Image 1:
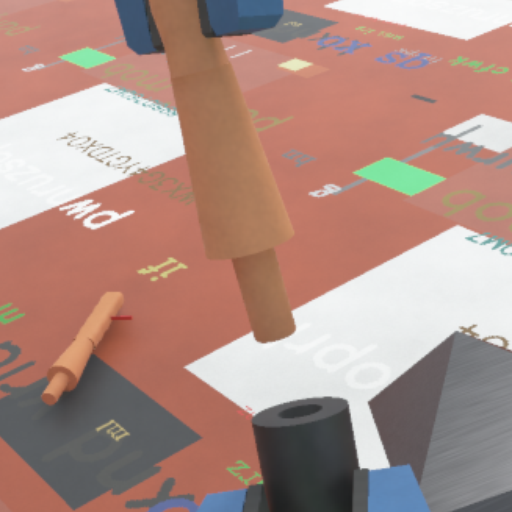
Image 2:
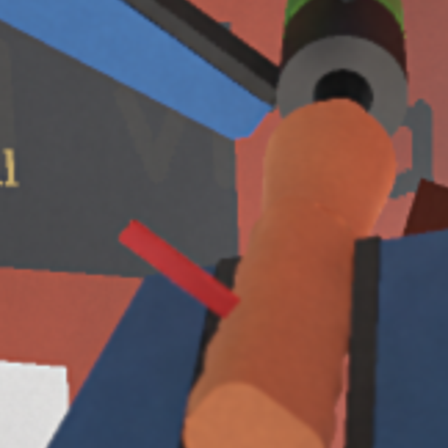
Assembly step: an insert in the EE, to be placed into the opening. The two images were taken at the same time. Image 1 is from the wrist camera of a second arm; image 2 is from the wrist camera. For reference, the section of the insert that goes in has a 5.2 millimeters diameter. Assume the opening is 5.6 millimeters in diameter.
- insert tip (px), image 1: [275, 335]
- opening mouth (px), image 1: [300, 411]
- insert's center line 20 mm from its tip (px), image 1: [230, 175]
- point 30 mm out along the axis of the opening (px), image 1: [255, 169]
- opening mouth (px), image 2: [342, 97]
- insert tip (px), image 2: [340, 126]
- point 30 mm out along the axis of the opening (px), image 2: [340, 244]
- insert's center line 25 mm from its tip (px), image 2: [316, 217]
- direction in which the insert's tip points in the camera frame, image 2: [0.05, -0.22, 0.97]
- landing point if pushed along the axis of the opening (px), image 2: [341, 83]
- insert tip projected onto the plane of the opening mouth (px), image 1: [290, 414]
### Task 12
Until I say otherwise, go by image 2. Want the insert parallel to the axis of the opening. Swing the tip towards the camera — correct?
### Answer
yes
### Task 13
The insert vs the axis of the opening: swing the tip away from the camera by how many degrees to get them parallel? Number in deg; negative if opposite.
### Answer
-8
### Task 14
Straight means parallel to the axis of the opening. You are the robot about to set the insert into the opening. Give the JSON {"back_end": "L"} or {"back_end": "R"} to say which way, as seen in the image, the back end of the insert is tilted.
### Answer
{"back_end": "L"}
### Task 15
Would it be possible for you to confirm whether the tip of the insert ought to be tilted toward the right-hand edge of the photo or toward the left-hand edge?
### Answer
It ought to be tilted toward the left-hand edge.
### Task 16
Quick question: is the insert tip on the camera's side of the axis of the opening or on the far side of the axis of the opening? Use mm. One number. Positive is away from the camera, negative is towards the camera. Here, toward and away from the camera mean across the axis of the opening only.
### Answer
-1.4
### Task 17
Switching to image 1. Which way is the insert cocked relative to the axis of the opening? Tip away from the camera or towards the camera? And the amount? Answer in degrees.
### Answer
7° away
